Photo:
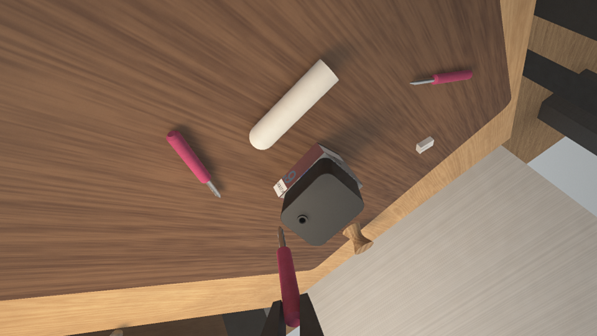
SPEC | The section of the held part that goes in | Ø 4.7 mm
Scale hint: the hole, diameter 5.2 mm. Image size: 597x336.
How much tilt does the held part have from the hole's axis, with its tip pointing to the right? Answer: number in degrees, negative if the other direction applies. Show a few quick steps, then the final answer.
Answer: Tip at (279, 226)
50 mm back along its center line: (286, 269)
If it were straight, that would be at (270, 274)
The difference has a component of 15.5 px to the right
At about 1.7 px/mm, that's 15.5 / 1.7 = 9.1 mm
Its tail end leans asin(9.1 / 50) = 10° that way, so its tip points to the left
Answer: -10
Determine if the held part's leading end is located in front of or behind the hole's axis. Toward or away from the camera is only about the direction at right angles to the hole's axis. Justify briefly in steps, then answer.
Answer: Tip at (279, 226), hole at (302, 220)
Gap along the axis ≈ 29.5 mm
Pushed straight in, it lands at (283, 206)
Its miss has a component of 11.8 px toward the viewer
Scale that way ≈ 1.0 px/mm
Offset = 11.8 / 1.0 = 11.8 mm
Answer: In front
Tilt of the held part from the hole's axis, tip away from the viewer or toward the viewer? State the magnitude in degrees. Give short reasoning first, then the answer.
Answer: Tip at (279, 226)
50 mm back along its center line: (286, 269)
If it were straight, that would be at (270, 274)
The difference has a component of 5.8 px toward the viewer
At about 1.32 px/mm, that's 5.8 / 1.32 = 4.4 mm
Its tail end leans asin(4.4 / 50) = 5° that way, so its tip points away from the viewer
Answer: 5° away
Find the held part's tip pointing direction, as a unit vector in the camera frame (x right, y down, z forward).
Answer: [-0.13, -0.32, 0.94]
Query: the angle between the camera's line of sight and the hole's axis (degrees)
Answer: 33
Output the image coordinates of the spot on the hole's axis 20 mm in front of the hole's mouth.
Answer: (301, 234)
